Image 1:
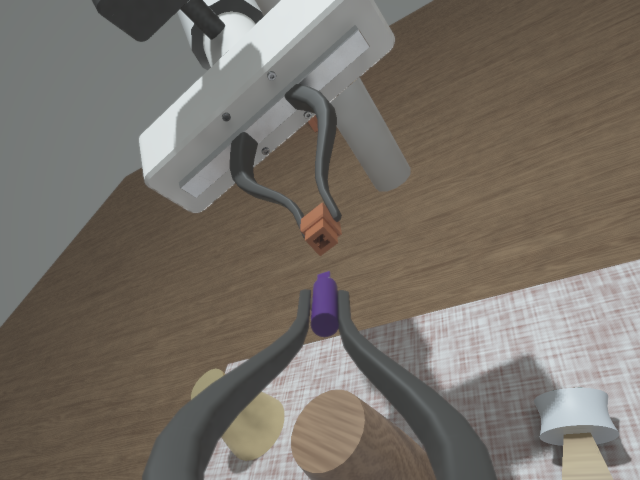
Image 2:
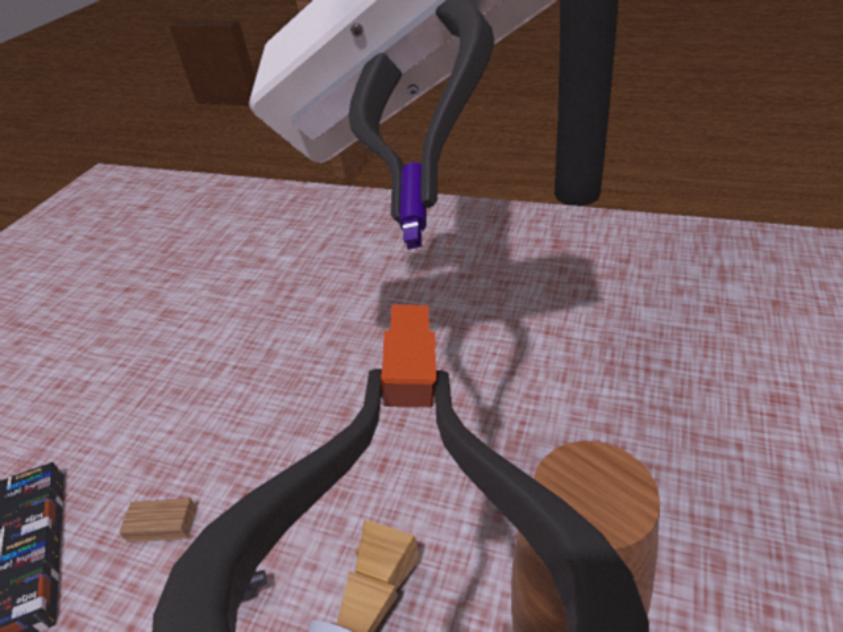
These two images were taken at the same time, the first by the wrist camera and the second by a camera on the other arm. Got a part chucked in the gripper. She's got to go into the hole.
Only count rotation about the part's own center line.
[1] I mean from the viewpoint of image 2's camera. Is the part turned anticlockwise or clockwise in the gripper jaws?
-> Clockwise

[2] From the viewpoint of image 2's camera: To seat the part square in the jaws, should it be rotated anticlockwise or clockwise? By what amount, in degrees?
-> 21° anticlockwise

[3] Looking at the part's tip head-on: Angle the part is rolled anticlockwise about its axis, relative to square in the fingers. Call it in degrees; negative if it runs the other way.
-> -21

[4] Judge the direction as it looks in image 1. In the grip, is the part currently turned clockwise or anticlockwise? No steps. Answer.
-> Anticlockwise

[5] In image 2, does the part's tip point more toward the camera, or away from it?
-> Toward
